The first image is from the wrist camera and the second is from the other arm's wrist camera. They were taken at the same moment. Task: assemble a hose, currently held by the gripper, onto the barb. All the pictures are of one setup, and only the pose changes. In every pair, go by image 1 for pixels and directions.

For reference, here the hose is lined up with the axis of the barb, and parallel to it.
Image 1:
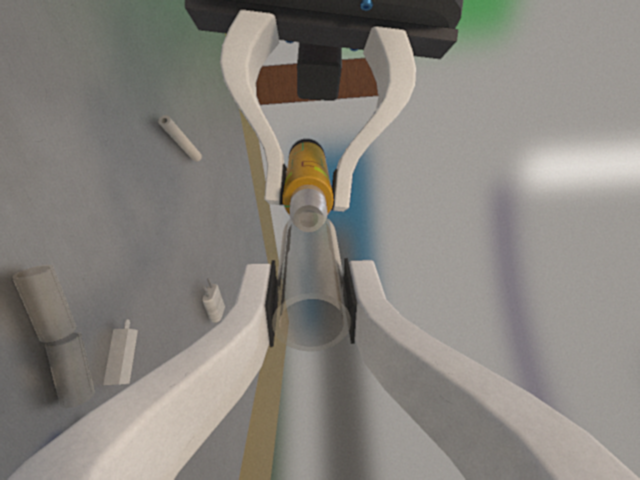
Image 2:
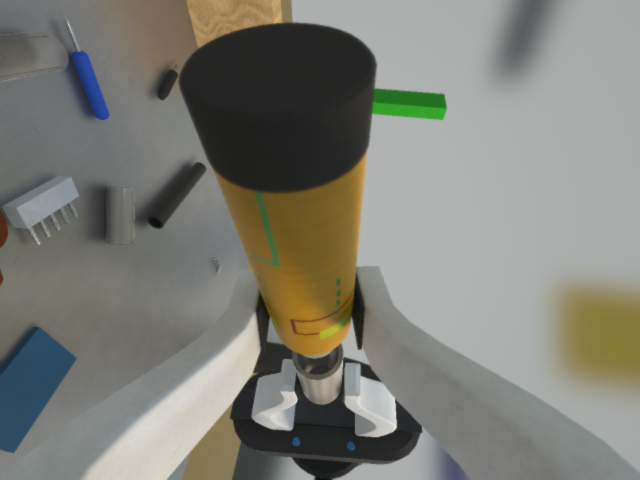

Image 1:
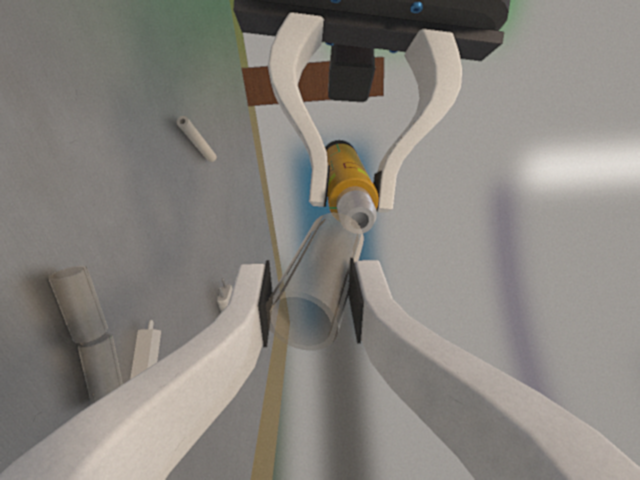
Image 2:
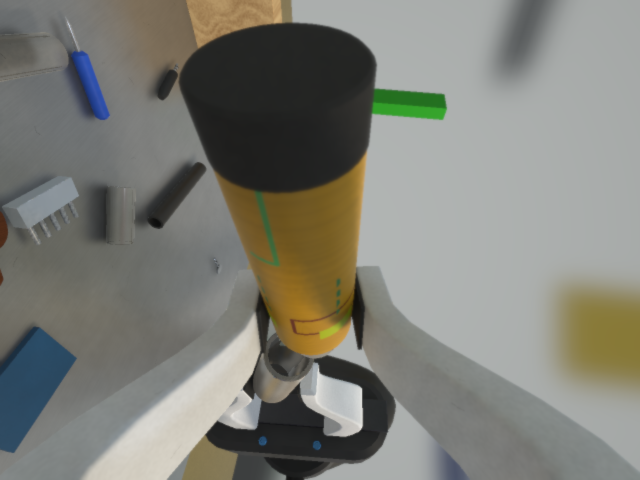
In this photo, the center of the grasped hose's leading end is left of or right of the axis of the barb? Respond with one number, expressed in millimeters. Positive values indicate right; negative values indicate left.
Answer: -10.1

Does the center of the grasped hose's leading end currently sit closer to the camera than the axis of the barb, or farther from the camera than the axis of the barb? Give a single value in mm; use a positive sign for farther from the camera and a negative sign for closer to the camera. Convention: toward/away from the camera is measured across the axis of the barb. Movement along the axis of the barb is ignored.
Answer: -3.8
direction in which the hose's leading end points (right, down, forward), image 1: [0.25, -0.48, 0.84]
